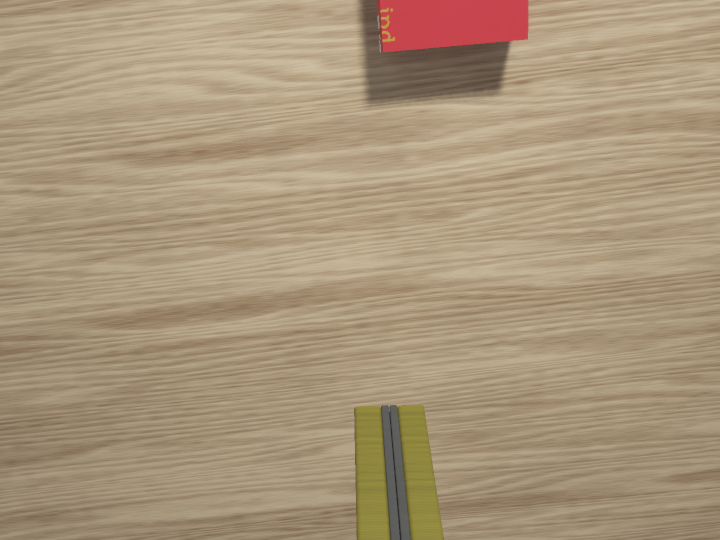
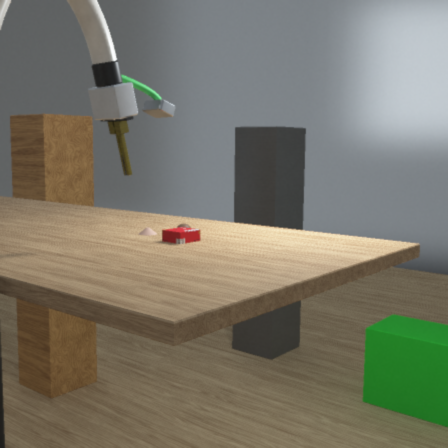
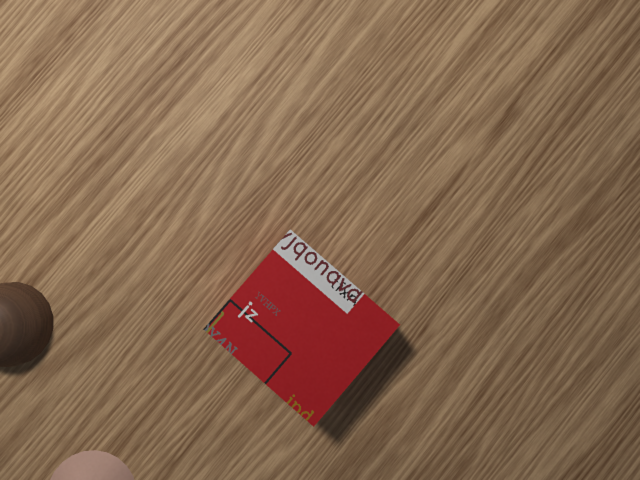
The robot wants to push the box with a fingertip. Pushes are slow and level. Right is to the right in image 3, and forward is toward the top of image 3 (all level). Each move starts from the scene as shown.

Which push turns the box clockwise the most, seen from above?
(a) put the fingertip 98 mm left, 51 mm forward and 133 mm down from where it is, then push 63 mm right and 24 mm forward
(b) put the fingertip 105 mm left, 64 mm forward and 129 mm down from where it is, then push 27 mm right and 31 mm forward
(b)

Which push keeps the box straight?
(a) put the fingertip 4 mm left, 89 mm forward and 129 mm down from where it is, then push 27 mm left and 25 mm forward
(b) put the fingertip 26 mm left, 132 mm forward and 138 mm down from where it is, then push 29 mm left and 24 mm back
(b)

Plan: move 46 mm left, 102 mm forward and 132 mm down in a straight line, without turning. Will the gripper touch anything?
Yes.

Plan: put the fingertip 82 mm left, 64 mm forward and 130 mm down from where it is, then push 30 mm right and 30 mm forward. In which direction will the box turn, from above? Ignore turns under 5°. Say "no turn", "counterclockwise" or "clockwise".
counterclockwise

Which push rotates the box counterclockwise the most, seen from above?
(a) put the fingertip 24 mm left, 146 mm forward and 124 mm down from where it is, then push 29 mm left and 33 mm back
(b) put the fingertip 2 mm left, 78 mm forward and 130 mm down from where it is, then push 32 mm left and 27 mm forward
(b)

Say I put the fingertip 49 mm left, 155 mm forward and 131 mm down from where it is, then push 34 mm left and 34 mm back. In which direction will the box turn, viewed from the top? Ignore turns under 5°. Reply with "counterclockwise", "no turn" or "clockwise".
counterclockwise

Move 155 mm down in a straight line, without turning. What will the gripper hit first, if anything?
The table

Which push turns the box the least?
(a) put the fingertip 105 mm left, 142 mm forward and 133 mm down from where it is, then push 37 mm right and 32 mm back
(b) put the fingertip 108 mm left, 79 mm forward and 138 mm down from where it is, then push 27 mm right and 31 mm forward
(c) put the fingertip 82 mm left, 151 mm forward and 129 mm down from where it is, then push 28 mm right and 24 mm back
(a)
